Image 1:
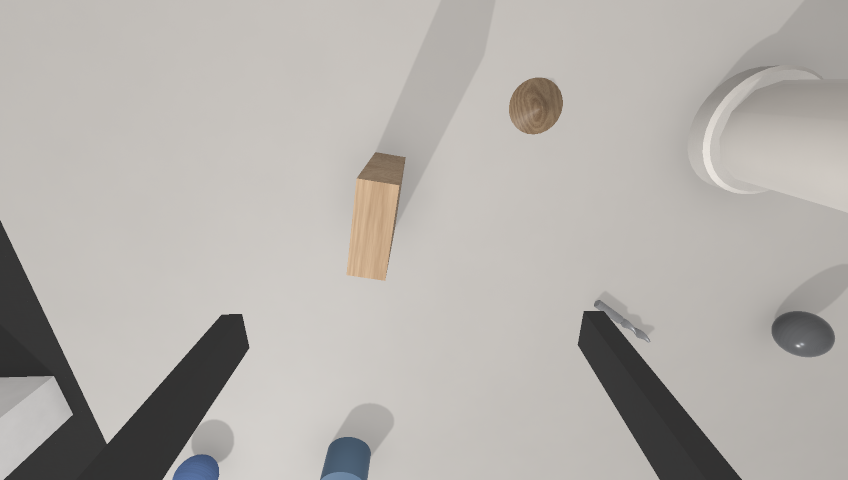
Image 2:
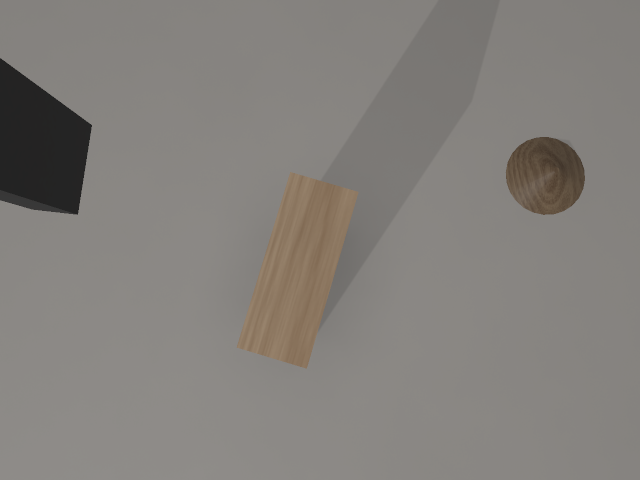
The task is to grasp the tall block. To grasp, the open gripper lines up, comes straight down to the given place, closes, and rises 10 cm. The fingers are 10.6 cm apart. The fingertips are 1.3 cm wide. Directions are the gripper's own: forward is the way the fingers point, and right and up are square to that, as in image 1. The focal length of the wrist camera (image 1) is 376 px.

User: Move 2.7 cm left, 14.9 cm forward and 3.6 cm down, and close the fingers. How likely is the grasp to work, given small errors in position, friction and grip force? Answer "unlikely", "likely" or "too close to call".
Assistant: likely
